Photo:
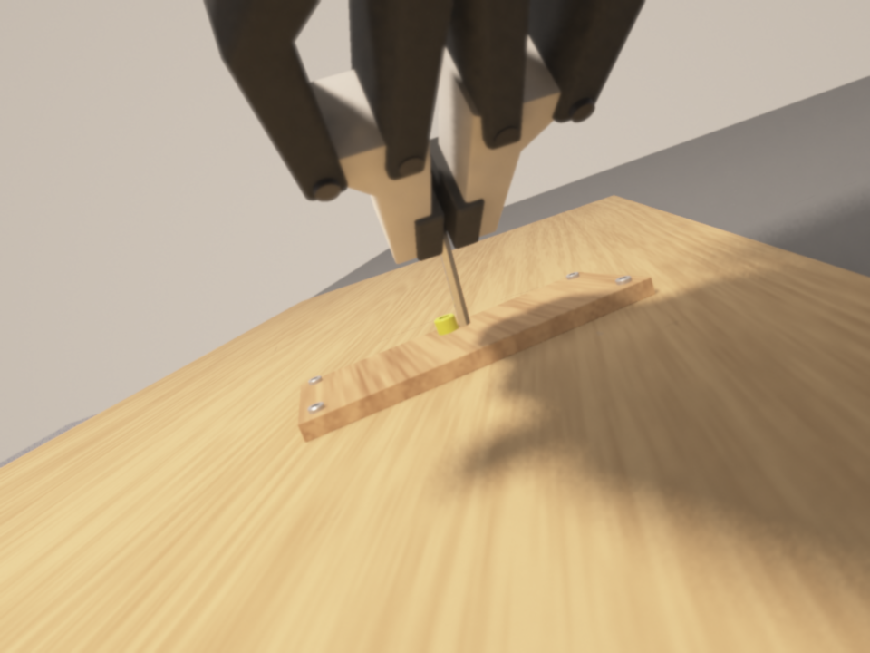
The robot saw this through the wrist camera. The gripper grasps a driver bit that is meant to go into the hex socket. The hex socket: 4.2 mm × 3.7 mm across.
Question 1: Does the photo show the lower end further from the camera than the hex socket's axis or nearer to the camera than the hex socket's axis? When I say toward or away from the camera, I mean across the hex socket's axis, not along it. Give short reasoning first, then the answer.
Lower end at (464, 324), hex socket at (443, 317)
Gap along the axis ≈ 2.7 mm
Pushed straight in, it lands at (468, 333)
Its miss has a component of 23.3 px nearer to the camera
Scale that way ≈ 0.7 px/mm
Offset = 23.3 / 0.7 = 33.3 mm
=> Nearer
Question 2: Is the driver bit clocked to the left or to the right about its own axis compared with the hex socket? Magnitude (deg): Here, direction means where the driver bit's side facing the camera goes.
Can't tell exactly from this view: somewhere between 33° left and 5° right. A closer look or another angle would help.
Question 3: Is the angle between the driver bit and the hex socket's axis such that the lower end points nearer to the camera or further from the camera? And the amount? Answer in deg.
Further, 12°
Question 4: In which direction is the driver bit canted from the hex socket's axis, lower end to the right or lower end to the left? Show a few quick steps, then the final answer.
Lower end at (464, 324)
20 mm back along its center line: (446, 255)
If it were straight, that would be at (440, 254)
The difference has a component of 5.2 px to the right
At about 3.85 px/mm, that's 5.2 / 3.85 = 1.4 mm
Its back end leans asin(1.4 / 20) = 4° that way, so its lower end points to the left
=> Left
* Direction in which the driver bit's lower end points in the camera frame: [0.26, 0.88, 0.41]
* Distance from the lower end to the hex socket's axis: 33.5 mm
